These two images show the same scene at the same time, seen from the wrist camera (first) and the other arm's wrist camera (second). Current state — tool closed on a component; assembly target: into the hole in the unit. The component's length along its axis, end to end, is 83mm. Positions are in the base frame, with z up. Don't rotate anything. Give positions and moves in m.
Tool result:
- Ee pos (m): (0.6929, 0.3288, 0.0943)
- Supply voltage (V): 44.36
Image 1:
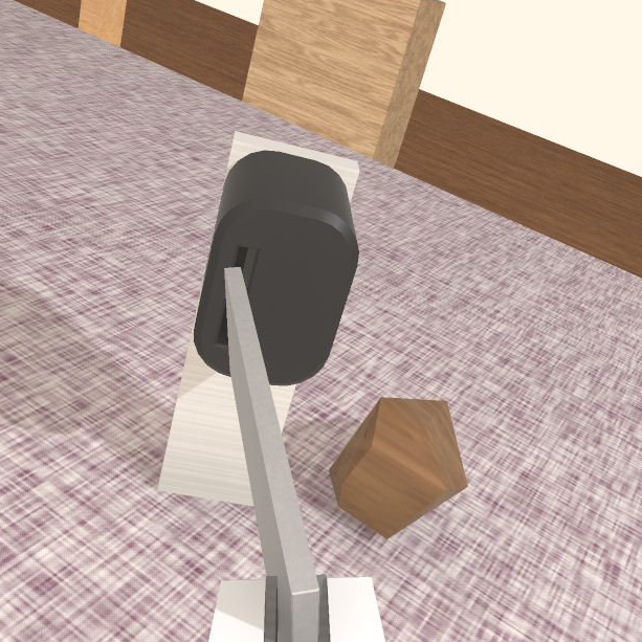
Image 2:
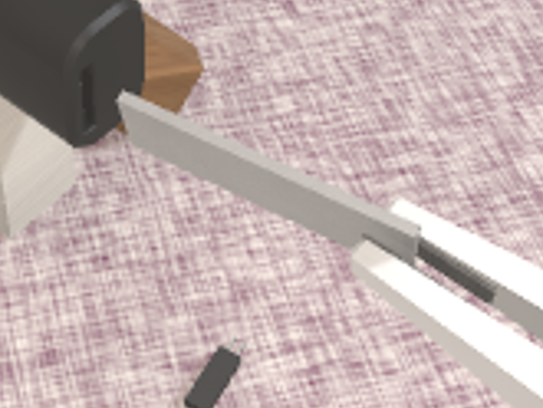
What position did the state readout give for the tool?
(0.6929, 0.3288, 0.0943)
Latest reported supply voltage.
44.36 V
